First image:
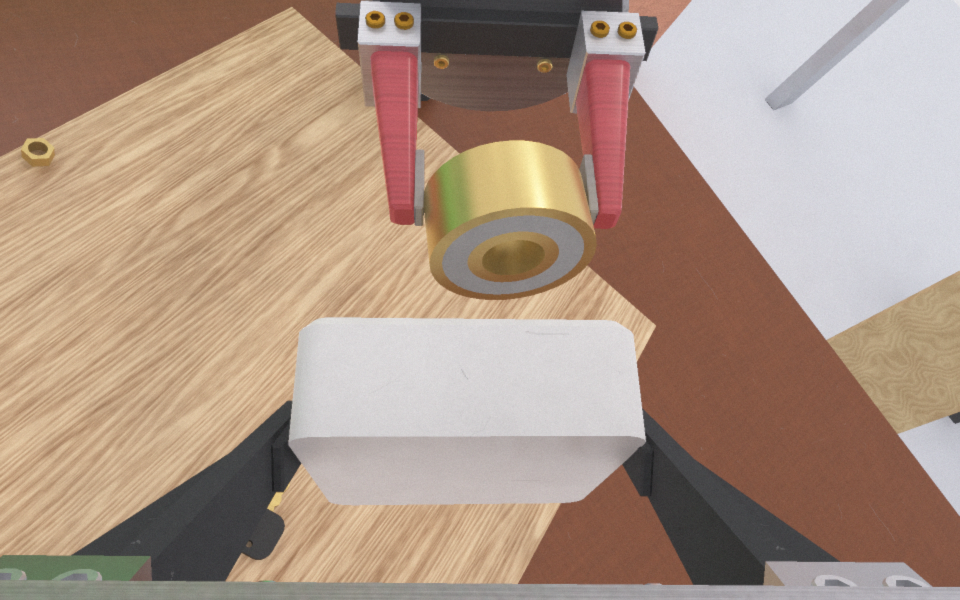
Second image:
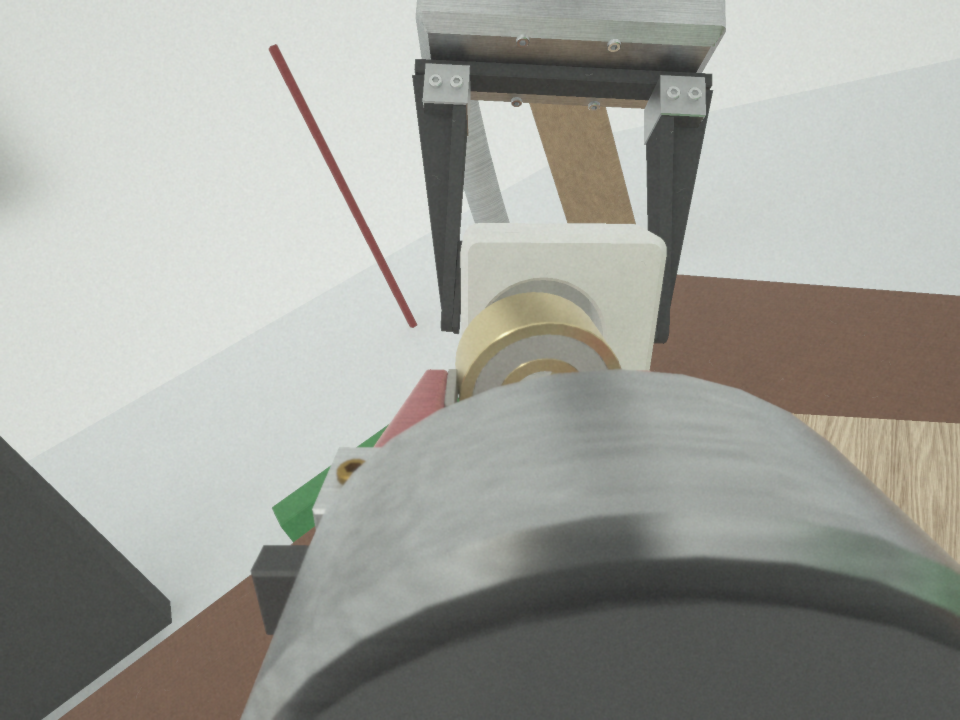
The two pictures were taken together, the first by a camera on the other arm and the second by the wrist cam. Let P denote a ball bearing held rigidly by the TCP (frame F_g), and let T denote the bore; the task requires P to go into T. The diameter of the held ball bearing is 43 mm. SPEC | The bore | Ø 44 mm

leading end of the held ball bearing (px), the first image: [513, 258]
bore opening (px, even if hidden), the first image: [487, 375]
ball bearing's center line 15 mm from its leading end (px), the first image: [505, 210]
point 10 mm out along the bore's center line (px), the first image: [487, 337]
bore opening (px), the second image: [540, 342]
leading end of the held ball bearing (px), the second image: [528, 361]
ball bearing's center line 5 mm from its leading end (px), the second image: [531, 369]
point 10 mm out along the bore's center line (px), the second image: [543, 353]
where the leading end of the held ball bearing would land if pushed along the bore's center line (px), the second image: [521, 327]
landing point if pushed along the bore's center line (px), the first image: [518, 368]
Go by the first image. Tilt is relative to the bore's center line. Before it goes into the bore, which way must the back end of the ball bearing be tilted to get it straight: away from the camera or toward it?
The back end must be tilted 3.9° toward the camera.
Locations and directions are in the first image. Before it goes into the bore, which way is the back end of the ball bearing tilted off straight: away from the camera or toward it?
The back end is tilted 3.9° away from the camera.
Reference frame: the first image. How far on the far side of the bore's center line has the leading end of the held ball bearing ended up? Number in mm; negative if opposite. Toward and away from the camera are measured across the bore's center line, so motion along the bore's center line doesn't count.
-4.9
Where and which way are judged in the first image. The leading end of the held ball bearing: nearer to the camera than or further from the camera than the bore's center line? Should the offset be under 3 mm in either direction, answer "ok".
nearer
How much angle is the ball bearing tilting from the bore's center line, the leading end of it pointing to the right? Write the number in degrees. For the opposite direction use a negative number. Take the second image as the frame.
-4.1
